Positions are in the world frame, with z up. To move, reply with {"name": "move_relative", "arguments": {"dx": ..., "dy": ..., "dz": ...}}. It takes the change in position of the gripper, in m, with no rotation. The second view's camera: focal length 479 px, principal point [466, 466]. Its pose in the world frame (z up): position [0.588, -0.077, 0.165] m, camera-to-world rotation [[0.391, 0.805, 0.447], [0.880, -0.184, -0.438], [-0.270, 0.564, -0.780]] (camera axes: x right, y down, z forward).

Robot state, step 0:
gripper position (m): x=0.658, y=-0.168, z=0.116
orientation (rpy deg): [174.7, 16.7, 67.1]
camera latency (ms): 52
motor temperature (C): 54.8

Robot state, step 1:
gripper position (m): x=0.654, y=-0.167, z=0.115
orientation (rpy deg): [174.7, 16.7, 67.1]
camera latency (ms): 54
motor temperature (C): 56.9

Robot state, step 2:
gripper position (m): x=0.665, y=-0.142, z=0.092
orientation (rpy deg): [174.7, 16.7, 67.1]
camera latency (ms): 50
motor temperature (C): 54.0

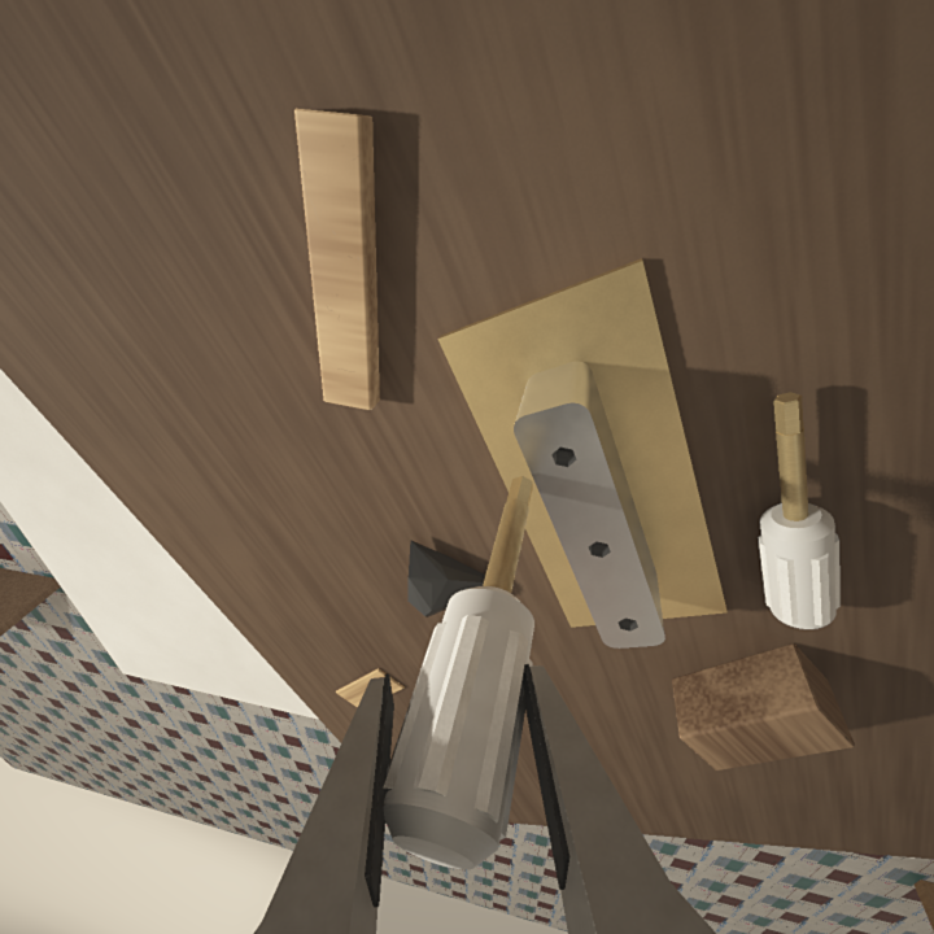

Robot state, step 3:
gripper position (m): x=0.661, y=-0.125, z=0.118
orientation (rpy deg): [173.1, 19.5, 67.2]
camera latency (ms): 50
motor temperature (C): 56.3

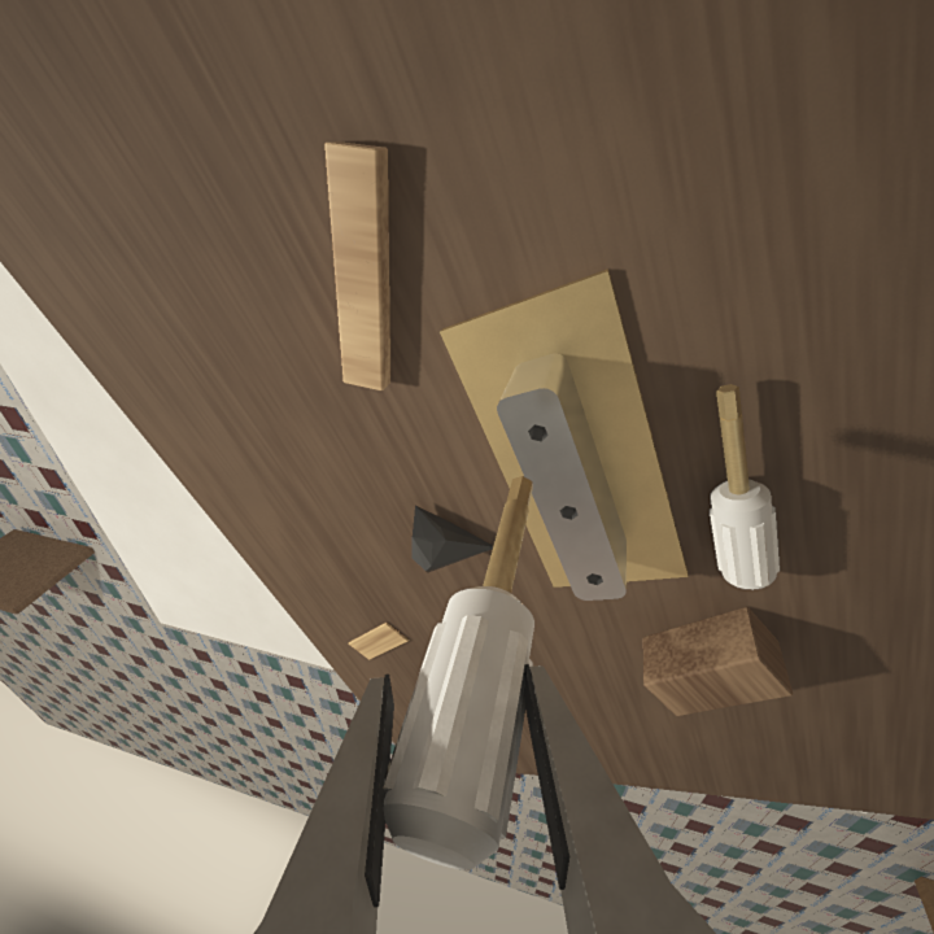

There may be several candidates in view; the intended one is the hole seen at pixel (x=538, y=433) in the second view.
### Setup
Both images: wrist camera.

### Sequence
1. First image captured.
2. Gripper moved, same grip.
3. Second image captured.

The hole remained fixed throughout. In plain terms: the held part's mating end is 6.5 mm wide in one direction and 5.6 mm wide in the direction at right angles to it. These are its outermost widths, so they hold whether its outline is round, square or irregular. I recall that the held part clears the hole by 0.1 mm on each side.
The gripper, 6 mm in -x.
{"name": "move_relative", "arguments": {"dx": -0.006, "dy": 0.000, "dz": 0.000}}
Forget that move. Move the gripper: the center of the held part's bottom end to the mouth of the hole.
{"name": "move_relative", "arguments": {"dx": 0.000, "dy": 0.000, "dz": -0.028}}
